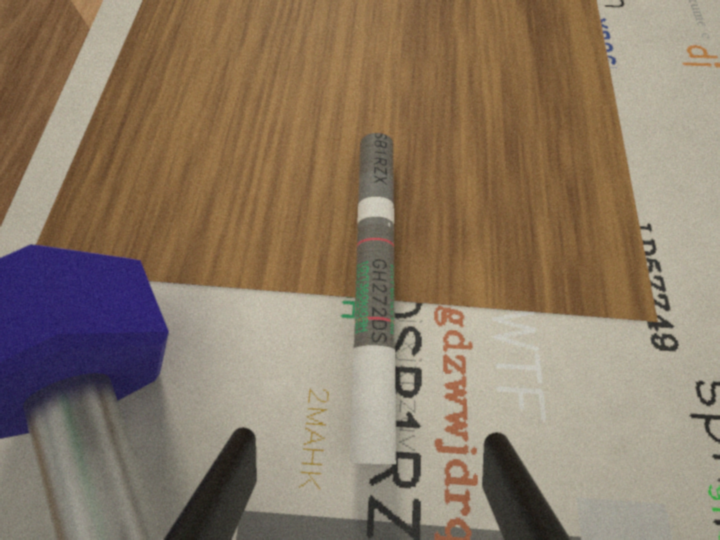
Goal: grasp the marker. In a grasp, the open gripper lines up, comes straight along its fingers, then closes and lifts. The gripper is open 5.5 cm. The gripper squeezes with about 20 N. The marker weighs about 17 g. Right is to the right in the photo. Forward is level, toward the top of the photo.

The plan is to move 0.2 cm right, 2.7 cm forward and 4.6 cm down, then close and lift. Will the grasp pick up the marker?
Yes

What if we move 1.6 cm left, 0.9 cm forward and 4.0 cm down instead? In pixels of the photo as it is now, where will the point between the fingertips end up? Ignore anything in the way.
(322, 428)

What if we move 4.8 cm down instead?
(368, 457)

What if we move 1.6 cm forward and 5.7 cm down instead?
(368, 412)
